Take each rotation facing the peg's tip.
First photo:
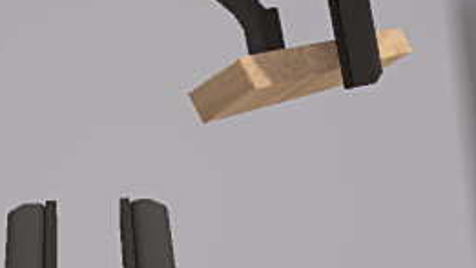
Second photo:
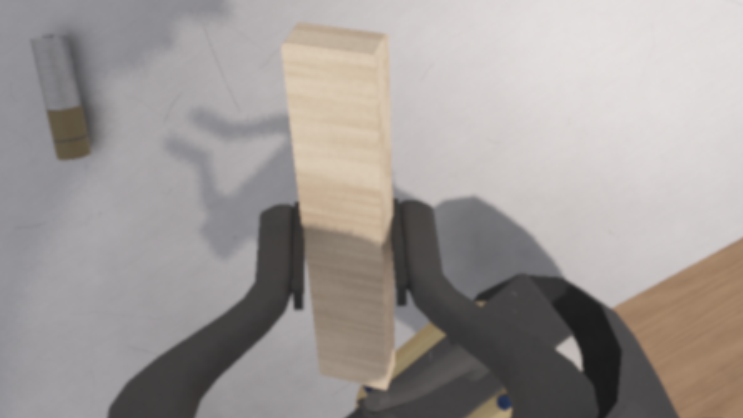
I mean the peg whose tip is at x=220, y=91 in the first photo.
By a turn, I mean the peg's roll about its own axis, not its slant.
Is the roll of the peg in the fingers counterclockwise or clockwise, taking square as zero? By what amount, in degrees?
Counterclockwise, 19°
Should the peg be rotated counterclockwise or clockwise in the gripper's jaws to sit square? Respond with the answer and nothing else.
Clockwise
